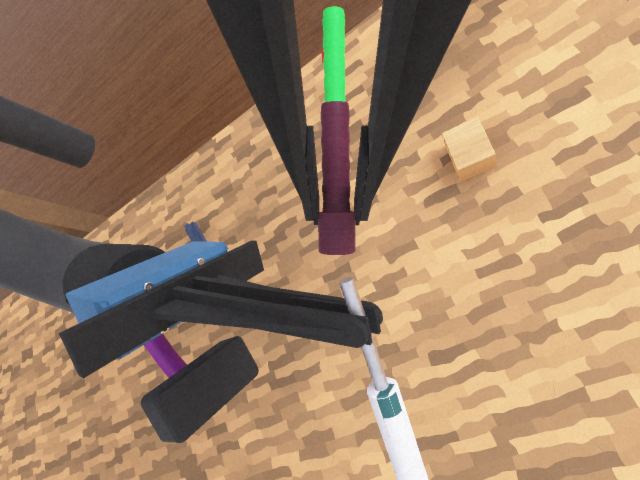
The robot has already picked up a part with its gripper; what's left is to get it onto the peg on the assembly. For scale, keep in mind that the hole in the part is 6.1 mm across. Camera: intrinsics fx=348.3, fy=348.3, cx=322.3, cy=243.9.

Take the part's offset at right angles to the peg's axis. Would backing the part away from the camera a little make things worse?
Yes
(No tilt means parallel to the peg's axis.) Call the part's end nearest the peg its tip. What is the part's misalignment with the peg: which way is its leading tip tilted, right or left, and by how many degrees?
Left, 17 degrees
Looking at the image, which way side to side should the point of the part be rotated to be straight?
Right
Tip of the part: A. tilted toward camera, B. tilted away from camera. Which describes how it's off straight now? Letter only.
A
